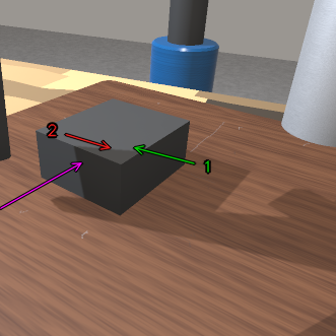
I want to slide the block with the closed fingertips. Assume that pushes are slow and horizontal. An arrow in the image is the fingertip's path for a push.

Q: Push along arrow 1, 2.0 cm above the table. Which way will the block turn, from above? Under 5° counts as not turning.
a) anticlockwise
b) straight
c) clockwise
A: b

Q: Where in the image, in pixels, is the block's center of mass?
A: (115, 148)

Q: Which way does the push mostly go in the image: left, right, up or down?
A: left

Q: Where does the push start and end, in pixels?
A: From (194, 163) to (135, 147)
